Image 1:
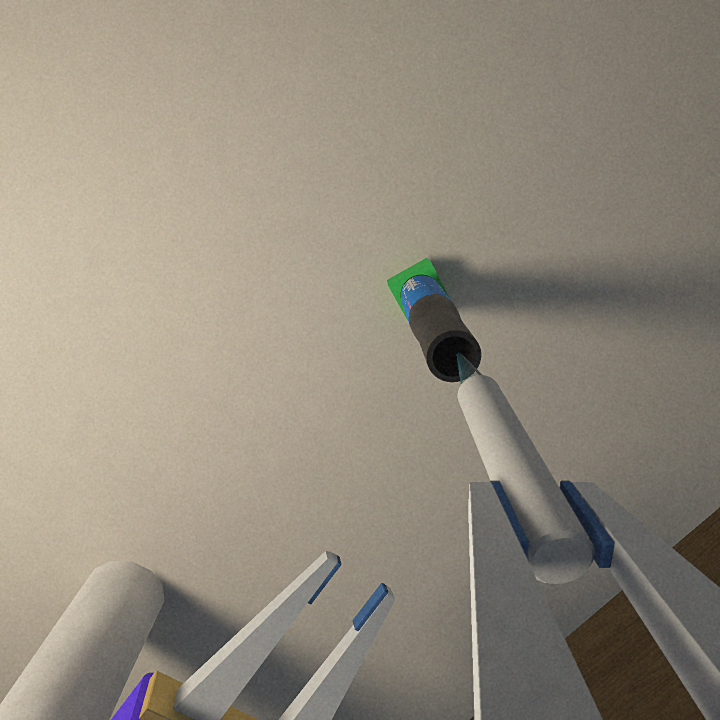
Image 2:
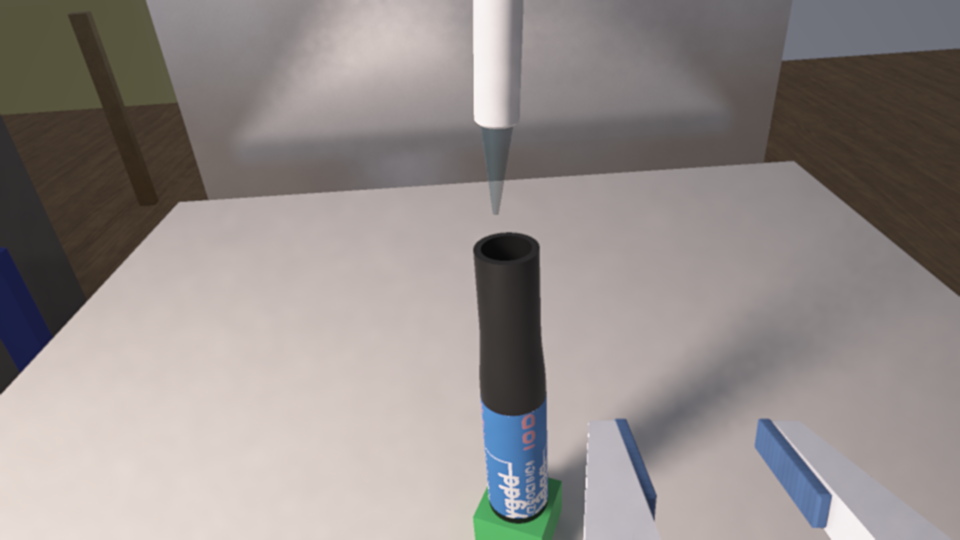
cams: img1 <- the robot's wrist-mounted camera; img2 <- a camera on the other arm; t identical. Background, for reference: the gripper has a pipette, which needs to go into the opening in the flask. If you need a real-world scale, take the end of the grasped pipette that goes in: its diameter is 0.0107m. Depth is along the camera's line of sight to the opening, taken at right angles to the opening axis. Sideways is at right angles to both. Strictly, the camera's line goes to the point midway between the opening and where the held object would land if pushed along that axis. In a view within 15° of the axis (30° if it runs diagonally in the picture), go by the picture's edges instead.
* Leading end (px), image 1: x=459, y=355
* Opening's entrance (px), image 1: x=453, y=356
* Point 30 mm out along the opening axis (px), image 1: x=467, y=382
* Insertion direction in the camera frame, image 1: [0.01, -0.33, 0.95]
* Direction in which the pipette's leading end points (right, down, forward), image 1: [-0.01, -0.40, 0.92]
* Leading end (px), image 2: x=495, y=213
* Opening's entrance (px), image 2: x=506, y=247
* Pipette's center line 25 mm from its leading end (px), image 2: x=496, y=146
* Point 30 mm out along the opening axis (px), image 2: x=502, y=167
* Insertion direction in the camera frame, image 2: [0.06, 0.86, 0.51]
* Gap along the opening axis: 11.8 mm
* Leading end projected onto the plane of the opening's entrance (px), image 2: x=497, y=243
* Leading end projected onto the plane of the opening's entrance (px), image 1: x=454, y=346
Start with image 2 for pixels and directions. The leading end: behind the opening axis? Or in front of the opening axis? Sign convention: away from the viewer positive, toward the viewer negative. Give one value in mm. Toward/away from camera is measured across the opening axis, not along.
3.6
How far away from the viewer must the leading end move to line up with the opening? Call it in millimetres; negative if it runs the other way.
-3.6
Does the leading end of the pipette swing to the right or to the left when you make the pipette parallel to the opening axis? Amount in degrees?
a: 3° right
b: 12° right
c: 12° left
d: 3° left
a
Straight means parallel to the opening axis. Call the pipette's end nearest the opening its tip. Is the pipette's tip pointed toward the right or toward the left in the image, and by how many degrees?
Toward the left, 3°
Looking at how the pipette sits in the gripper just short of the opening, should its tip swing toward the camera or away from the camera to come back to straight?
Its tip should swing 3° toward the camera.
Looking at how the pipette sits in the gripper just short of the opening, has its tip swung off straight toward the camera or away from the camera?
Its tip has swung 3° away from the camera.
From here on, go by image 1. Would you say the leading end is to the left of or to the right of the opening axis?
Right
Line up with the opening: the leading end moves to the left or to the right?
Left
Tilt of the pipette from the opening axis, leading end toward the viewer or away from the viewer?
Toward
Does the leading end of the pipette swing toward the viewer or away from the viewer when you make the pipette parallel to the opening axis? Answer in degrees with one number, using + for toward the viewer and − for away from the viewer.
-4
